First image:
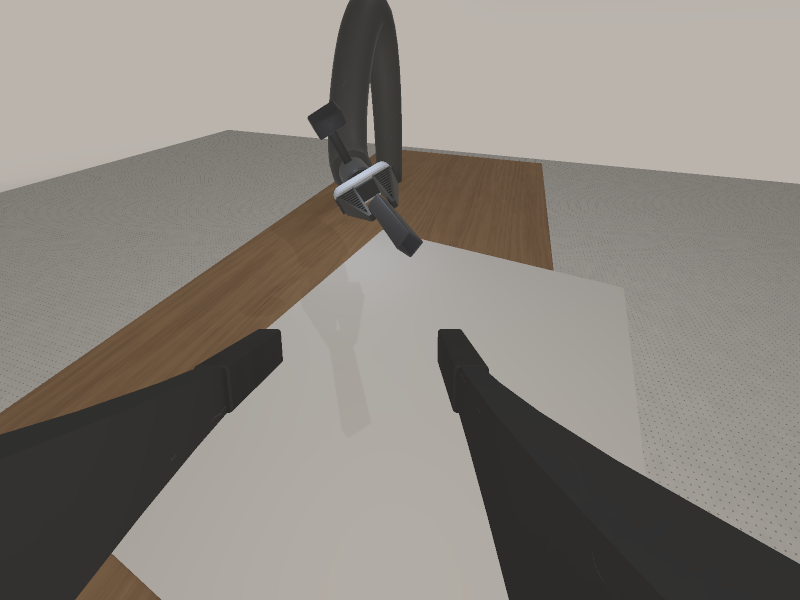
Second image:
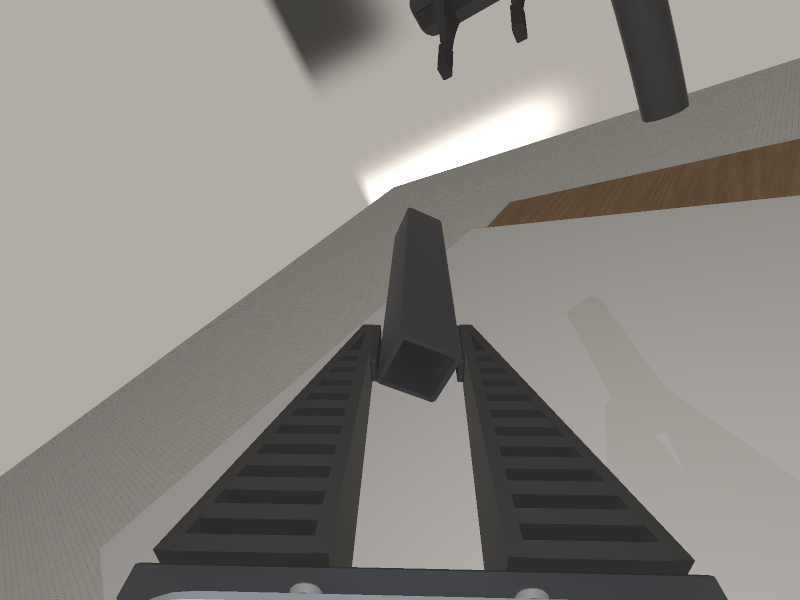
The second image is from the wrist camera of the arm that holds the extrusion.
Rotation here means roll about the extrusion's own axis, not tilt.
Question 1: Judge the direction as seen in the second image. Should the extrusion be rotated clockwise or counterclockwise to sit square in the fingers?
counterclockwise
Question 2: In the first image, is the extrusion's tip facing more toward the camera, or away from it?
toward
